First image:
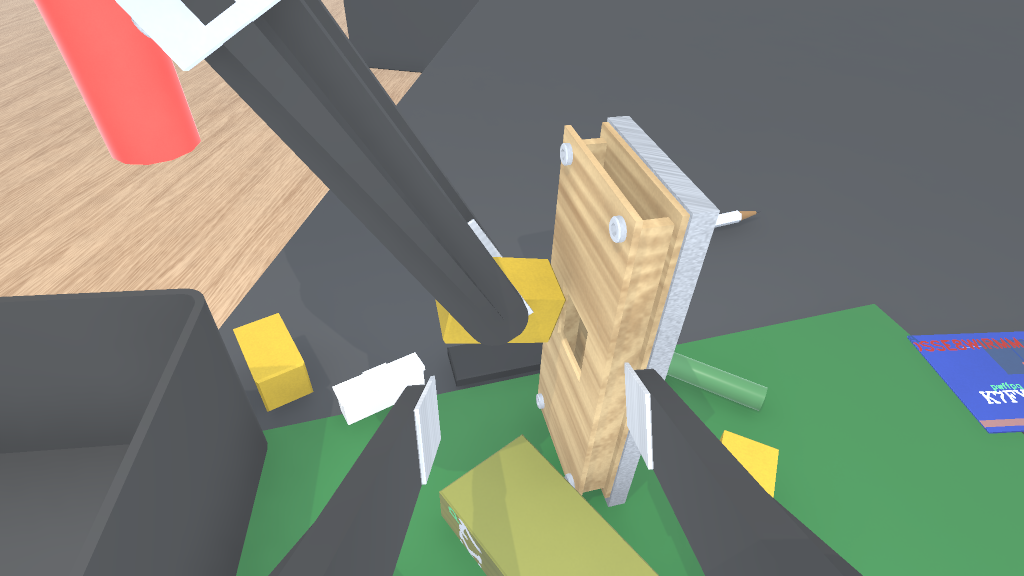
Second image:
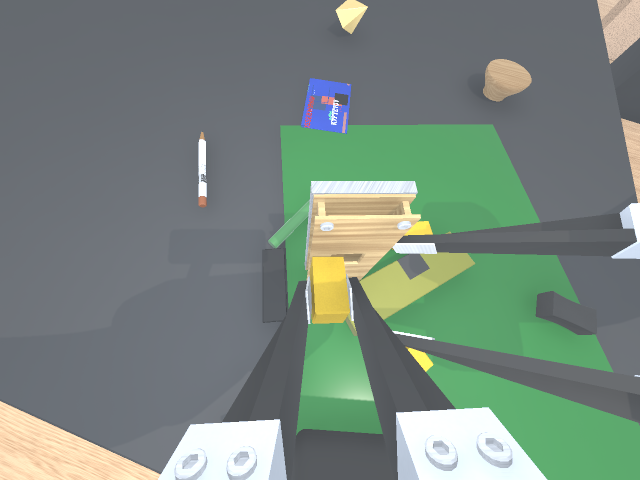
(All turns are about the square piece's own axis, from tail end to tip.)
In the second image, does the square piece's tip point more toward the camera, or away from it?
Away

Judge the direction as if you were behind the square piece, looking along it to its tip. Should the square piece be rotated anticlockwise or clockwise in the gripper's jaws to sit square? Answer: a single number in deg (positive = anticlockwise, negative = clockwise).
+10
